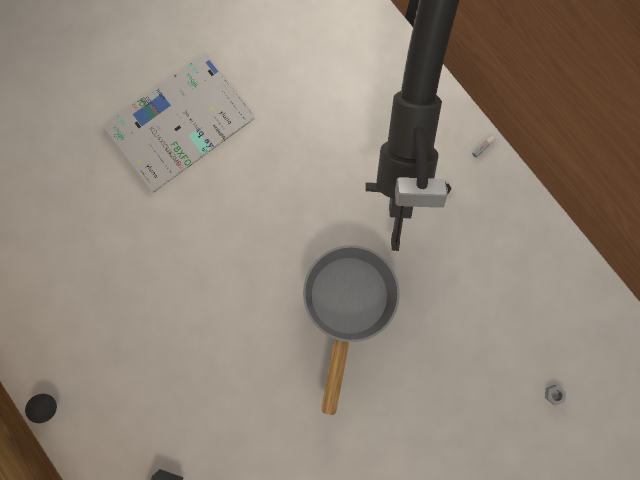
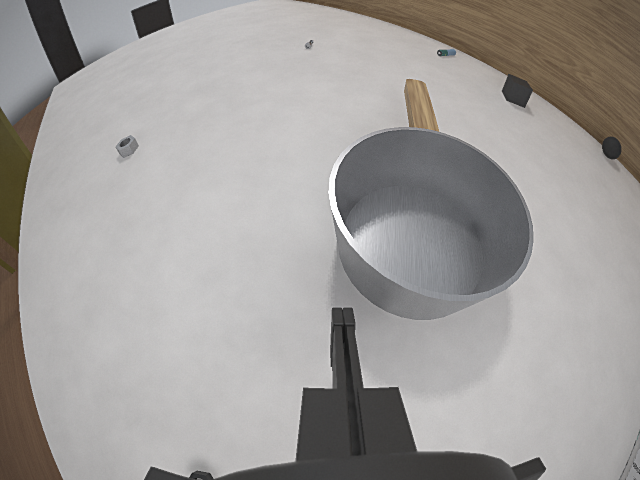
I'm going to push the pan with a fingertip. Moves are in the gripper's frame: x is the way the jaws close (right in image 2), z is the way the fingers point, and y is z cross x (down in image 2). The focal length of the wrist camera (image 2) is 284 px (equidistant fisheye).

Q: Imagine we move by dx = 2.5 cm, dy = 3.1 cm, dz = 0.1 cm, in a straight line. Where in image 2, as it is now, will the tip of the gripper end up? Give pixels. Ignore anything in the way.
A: [380, 371]

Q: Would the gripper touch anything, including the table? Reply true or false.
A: false

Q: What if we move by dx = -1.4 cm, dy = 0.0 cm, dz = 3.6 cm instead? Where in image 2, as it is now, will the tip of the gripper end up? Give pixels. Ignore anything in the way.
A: [317, 299]

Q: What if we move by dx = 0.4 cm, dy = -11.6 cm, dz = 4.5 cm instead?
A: [350, 115]

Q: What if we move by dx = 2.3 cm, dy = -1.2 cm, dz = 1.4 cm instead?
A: [382, 298]

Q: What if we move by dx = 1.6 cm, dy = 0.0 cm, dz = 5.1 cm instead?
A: [360, 291]
